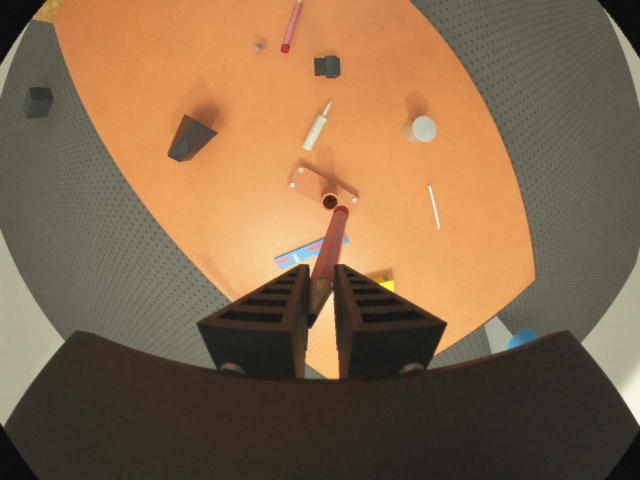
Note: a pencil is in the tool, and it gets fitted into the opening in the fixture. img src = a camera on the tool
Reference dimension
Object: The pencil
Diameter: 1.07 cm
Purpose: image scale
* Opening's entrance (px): (330, 202)
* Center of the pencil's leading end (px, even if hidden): (341, 212)
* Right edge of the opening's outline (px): (337, 202)
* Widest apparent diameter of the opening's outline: 14 px
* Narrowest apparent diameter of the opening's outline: 14 px
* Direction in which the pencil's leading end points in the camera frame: [0.17, -0.47, 0.87]
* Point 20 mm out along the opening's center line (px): (331, 206)
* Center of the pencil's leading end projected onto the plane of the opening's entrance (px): (334, 191)
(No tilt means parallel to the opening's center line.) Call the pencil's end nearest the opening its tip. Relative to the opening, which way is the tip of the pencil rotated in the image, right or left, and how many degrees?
Right, 9.9 degrees
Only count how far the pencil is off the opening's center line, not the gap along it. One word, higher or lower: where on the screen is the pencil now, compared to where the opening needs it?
higher
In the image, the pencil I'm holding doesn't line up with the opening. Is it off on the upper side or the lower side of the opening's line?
upper
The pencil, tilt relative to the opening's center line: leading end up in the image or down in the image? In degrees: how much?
Up, 5.3°
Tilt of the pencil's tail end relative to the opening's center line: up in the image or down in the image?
Down
